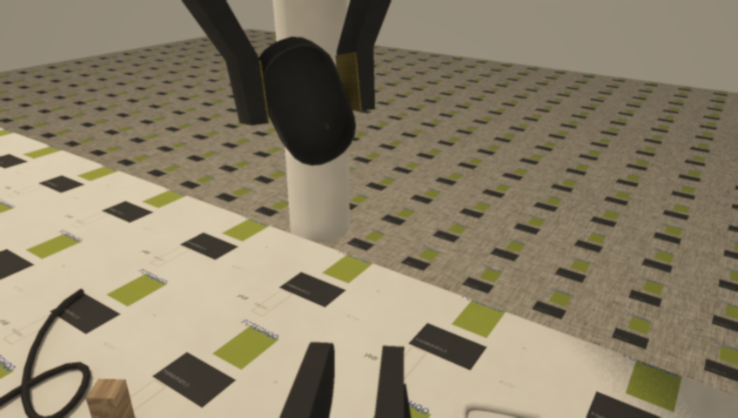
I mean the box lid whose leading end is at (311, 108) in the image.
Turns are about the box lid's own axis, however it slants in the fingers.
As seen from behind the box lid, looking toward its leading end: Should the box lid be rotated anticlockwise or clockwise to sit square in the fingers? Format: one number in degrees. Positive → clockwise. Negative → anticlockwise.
-22
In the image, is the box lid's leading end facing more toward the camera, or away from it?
Toward
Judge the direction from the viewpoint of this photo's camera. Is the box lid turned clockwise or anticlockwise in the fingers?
Anticlockwise
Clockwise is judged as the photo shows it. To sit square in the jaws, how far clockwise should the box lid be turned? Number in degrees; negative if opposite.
+22
